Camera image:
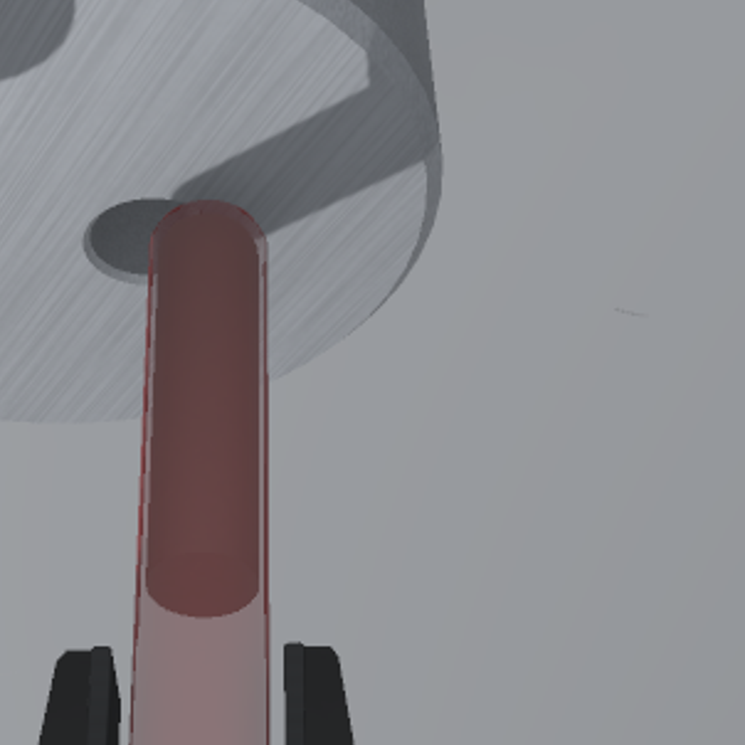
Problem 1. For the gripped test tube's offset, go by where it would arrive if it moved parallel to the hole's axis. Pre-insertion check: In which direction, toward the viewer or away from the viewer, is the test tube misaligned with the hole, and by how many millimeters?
Toward the viewer, 3.2 mm
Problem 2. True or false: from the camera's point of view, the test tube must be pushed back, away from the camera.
True
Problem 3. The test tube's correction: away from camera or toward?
Away from the camera.
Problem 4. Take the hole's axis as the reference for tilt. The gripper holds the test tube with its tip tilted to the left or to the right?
The tip is tilted to the right.
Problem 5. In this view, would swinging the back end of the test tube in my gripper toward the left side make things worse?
Yes
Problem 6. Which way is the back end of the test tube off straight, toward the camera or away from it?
Toward the camera, by 8°.
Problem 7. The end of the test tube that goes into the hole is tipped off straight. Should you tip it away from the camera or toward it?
toward
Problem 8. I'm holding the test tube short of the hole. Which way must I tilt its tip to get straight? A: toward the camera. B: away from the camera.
A
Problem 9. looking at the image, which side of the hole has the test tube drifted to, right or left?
right
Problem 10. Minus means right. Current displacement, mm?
-4.5 mm
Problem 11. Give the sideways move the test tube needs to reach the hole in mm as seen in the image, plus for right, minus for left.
-4.5 mm
